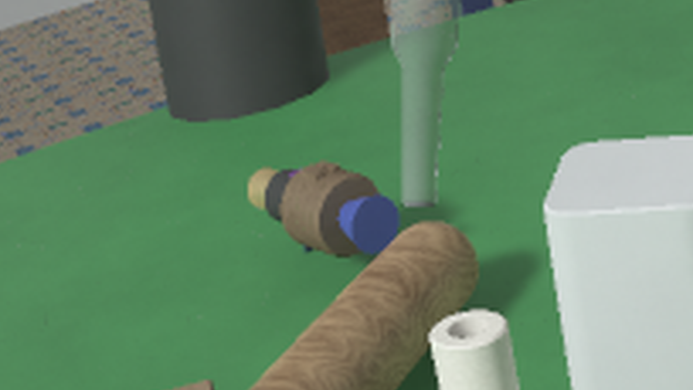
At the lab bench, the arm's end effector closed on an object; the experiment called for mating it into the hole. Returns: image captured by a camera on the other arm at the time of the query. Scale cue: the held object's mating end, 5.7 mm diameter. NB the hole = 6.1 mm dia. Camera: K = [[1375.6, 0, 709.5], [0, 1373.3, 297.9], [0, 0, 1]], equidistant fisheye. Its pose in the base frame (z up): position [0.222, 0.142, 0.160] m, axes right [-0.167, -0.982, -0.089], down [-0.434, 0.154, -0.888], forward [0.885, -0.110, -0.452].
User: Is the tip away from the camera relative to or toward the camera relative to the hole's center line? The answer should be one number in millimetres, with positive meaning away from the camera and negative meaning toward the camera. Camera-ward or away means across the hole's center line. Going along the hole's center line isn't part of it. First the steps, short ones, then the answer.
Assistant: Tip at (418, 204), hole at (468, 327)
Gap along the axis ≈ 19.9 mm
Pushed straight in, it lands at (443, 333)
Its miss has a component of 0.3 px toward the camera
Scale that way ≈ 3.16 px/mm
Offset = 0.3 / 3.16 = 0.1 mm
=> -0.1

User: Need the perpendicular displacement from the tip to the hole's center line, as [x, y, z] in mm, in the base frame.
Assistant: [0.4, -3.5, 0.0]

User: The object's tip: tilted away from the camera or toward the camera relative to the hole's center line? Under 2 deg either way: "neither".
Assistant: Toward

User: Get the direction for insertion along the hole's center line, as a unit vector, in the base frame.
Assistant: [0.00, 0.00, -1.00]

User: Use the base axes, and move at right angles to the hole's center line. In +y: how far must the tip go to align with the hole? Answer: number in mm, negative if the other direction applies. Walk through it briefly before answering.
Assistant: Move right ≈ 3.6 mm, along [0.08, -1.00, 0.00]
Move away from the camera ≈ 0.1 mm, along [1.00, 0.08, 0.00]
y: 3.6 × -1.0 + 0.1 × 0.08 = -3.6 mm
=> -3.6
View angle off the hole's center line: 63 deg
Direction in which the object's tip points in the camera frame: [-0.07, 0.97, 0.23]
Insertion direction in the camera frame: [0.09, 0.89, 0.45]
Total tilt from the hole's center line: 16 deg
